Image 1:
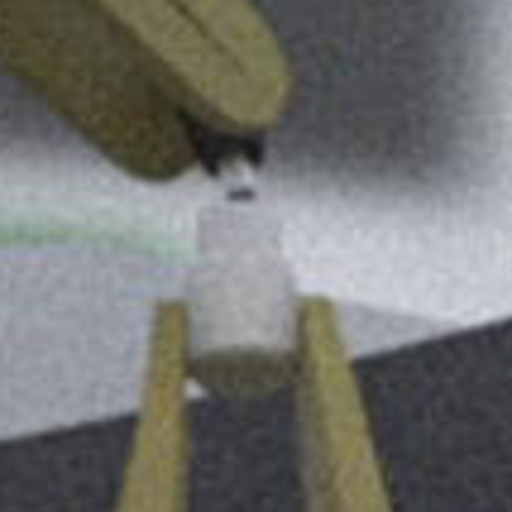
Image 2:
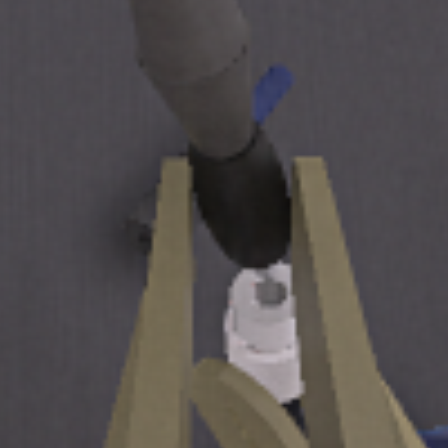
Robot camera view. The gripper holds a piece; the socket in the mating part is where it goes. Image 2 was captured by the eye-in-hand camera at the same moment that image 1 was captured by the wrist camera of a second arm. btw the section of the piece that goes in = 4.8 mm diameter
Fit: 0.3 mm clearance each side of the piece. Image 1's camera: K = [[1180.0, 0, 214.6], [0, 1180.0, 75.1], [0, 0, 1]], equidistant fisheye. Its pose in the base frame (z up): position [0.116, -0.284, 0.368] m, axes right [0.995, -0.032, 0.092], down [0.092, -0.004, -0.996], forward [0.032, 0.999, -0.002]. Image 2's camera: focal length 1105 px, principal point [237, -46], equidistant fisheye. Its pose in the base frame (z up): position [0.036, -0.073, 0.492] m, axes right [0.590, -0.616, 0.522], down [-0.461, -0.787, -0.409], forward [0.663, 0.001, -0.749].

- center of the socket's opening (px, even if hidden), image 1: [238, 224]
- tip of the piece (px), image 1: [241, 197]
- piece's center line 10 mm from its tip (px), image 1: [229, 146]
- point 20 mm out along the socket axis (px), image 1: [234, 114]
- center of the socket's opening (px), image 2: [269, 292]
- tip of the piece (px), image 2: [266, 267]
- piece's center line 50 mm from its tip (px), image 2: [196, 51]
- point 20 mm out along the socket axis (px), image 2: [265, 213]
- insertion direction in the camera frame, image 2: [0.05, 0.79, 0.61]
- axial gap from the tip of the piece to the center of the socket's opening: 5 mm
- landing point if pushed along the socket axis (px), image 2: [267, 287]
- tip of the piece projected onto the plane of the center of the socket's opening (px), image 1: [242, 228]
